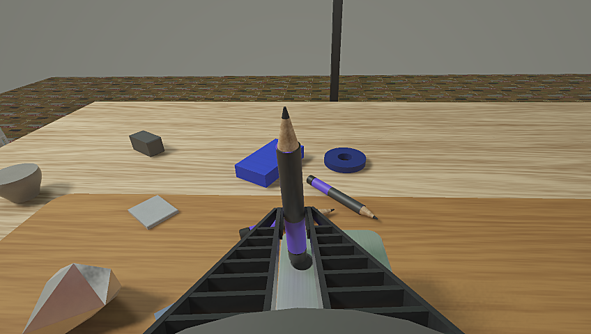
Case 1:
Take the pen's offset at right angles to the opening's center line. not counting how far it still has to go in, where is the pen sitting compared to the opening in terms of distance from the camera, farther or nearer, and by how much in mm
farther, 2.8 mm
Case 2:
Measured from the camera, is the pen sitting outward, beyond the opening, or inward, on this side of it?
Outward
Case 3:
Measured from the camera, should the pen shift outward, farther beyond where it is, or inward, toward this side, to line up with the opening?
Inward
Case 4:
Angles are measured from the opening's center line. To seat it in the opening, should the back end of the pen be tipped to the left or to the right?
right
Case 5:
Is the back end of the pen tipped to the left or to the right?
left
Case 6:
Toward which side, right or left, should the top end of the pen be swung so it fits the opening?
right
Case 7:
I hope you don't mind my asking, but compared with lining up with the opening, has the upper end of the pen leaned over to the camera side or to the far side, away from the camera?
Camera side
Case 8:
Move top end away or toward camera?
away
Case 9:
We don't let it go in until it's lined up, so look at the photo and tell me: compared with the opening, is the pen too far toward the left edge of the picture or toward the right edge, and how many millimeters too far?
Toward the left edge, 2.2 mm
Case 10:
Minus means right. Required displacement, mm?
-2.2 mm
